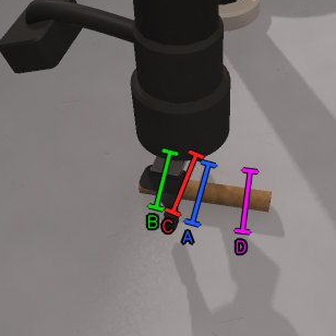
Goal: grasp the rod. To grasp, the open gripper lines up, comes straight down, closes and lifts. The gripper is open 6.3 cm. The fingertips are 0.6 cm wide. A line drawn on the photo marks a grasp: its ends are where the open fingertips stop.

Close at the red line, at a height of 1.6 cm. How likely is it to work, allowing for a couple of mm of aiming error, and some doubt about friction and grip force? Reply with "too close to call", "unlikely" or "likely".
unlikely
